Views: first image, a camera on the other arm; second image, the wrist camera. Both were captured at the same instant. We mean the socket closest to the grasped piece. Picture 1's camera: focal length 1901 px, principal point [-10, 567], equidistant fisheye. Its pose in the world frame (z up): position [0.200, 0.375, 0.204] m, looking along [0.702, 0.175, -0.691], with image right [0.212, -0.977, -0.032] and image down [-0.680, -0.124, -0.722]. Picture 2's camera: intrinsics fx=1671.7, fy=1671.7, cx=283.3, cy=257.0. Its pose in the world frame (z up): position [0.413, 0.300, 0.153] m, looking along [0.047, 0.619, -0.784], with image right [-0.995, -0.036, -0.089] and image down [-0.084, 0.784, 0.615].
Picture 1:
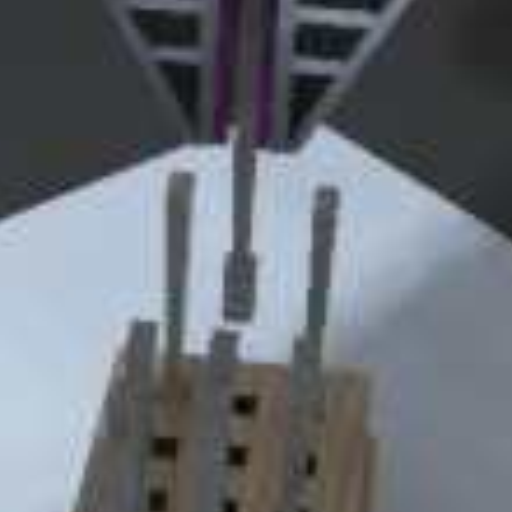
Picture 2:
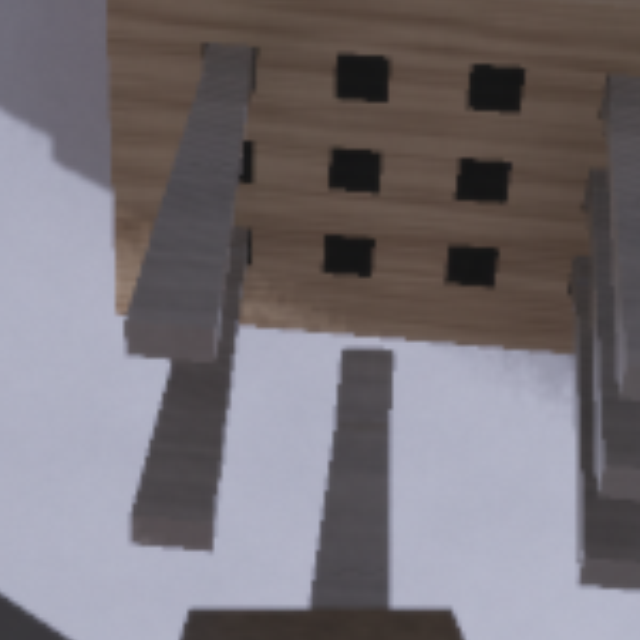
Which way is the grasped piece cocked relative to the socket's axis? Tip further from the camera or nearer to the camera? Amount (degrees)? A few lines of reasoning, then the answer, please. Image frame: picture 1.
If it were straight, the grasped piece would be seen about 54° from end-on
It's seen about 54° from end-on
Its back end leans 54 - 54 = 0°
Final answer: 0°
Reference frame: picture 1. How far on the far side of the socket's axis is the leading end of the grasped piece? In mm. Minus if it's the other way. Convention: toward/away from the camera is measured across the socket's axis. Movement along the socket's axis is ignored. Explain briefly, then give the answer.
Picture 1: tip at [238, 316], socket at [230, 455]
Picture 2: tip at [367, 363], socket at [355, 170]
Let g be the gap along the axis, d the offset away from picture 1's camera, and s the offset to the right in picture 1
s ≈ -0.2 mm
In picture 1 it looks 19.2 mm out along the axis: 0.76 g + 0.65 d = 19.2
In picture 2 it looks 2.6 mm across the axis (right is positive): -1.0 d - 0.09 s = 2.6
Solving: g = 27.5 mm, d = -2.6 mm
Final answer: -2.6
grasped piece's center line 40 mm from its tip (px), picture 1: [249, 60]
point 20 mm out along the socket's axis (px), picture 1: [237, 347]
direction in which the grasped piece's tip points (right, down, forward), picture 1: [0.04, 0.72, 0.69]
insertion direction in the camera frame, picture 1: [0.03, 0.72, 0.69]
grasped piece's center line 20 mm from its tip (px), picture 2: [354, 546]
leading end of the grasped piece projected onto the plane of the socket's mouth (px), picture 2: [381, 172]
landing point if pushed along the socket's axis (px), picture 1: [228, 466]
